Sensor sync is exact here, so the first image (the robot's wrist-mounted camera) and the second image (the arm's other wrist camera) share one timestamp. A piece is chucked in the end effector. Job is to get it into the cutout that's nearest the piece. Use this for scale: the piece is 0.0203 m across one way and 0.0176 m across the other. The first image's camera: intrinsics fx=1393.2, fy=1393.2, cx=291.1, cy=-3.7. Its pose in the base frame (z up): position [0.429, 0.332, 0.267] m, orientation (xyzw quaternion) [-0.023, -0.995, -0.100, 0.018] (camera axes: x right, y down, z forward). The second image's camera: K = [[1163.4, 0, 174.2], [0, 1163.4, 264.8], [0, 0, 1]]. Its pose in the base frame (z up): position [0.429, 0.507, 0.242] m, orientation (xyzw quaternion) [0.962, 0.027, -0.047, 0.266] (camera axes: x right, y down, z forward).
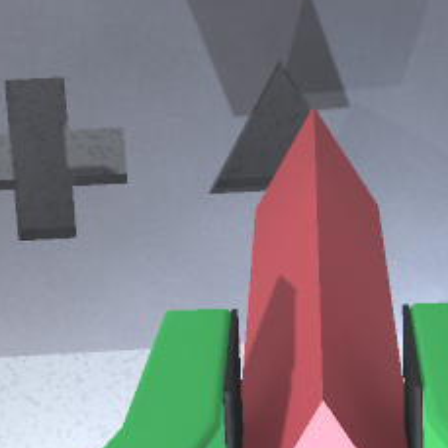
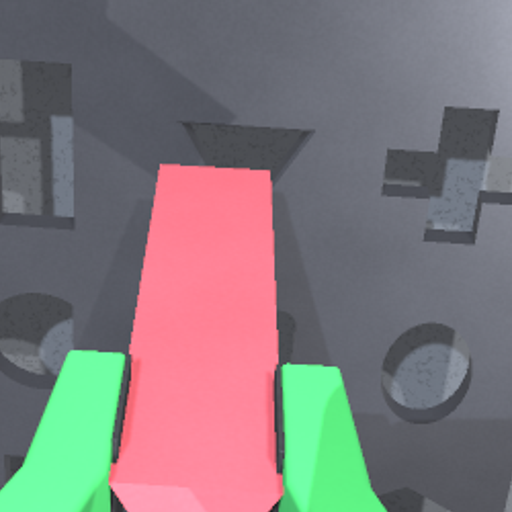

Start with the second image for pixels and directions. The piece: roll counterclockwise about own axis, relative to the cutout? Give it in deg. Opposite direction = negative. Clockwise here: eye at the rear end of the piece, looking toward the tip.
0
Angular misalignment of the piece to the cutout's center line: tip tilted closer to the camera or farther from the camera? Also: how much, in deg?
3° farther
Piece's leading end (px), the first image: [315, 174]
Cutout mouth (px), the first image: [283, 147]
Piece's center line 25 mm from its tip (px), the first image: [317, 236]
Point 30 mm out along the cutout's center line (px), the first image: [290, 206]
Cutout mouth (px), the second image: [243, 162]
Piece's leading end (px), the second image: [213, 196]
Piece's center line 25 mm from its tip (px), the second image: [209, 259]
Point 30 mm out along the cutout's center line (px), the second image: [234, 236]
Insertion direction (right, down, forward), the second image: [0.10, -0.51, 0.85]
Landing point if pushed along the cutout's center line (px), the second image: [219, 160]
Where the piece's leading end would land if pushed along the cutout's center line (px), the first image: [310, 145]
